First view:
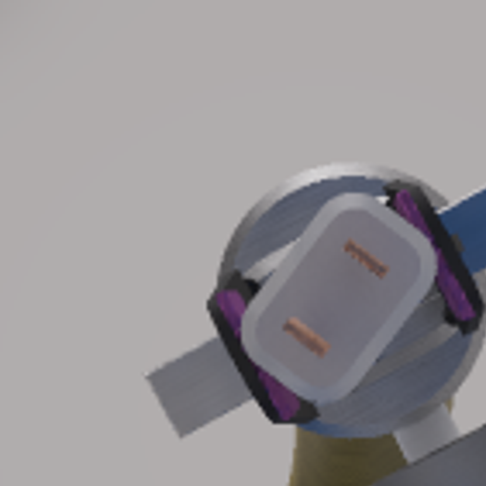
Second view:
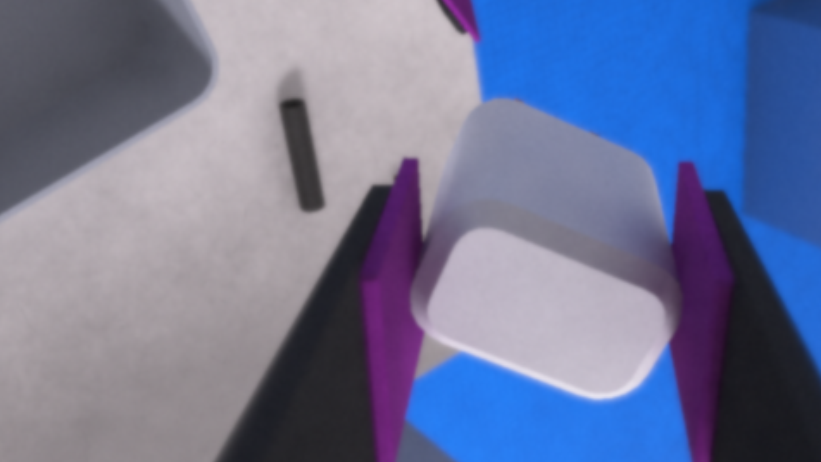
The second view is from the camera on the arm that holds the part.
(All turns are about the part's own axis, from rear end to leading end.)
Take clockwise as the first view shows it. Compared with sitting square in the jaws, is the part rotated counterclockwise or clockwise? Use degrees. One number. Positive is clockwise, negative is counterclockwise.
-23.9
